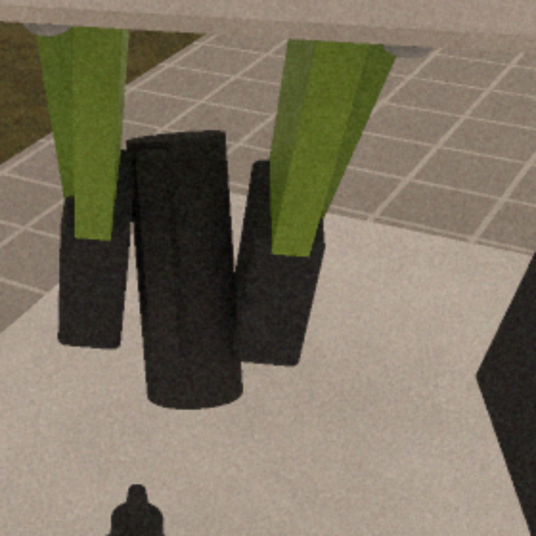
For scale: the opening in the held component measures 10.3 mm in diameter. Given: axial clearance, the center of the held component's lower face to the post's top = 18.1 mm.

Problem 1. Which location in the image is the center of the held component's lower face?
x=194, y=395
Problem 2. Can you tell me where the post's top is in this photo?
x=137, y=489
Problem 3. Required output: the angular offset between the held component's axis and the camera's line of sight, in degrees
73 degrees
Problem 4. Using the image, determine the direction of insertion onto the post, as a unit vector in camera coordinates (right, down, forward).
[0.06, 0.87, 0.49]
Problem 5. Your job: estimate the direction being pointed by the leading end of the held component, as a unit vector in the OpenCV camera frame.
[0.10, 0.98, 0.17]
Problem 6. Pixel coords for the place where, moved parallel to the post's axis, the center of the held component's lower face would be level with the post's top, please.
x=191, y=493
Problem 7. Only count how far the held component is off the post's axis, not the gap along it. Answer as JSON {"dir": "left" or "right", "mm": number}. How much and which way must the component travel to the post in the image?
{"dir": "left", "mm": 8}
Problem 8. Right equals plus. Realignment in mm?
-8 mm
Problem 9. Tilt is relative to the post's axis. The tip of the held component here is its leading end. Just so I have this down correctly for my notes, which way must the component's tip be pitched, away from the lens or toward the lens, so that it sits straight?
Away
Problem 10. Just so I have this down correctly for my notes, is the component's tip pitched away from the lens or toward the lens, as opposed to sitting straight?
Toward
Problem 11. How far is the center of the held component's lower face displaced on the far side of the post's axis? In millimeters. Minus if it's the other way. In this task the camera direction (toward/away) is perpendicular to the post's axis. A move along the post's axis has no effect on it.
0
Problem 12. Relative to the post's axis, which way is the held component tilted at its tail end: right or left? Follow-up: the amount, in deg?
left, 5 degrees
